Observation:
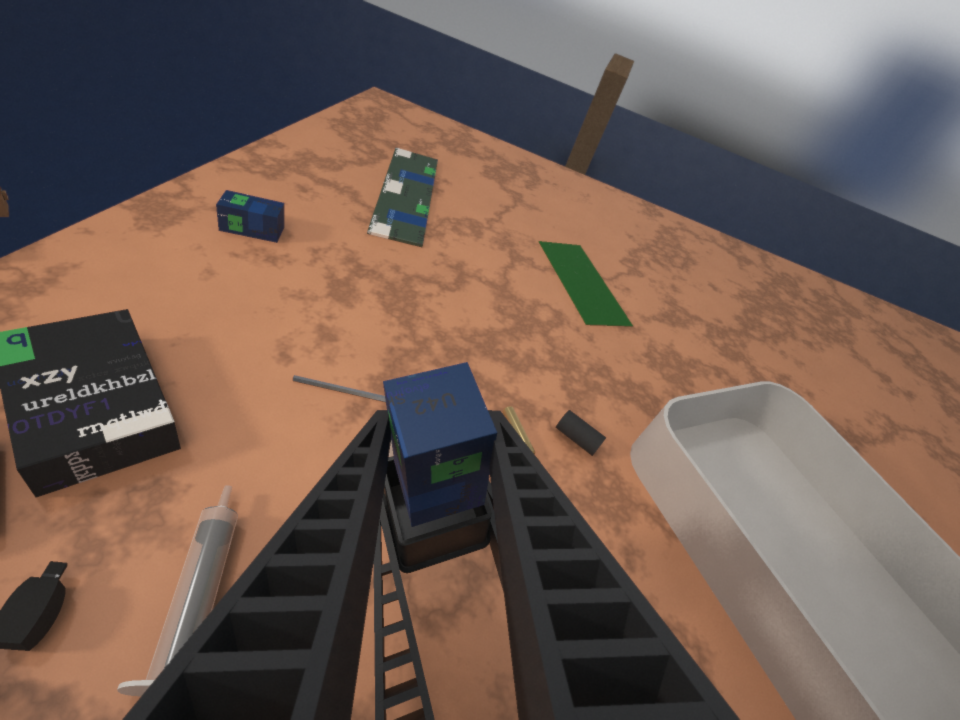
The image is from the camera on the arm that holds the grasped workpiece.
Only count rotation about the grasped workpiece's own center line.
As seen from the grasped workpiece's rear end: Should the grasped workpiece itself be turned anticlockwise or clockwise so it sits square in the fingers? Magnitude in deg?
17° clockwise

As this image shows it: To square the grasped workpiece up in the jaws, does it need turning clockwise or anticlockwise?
clockwise
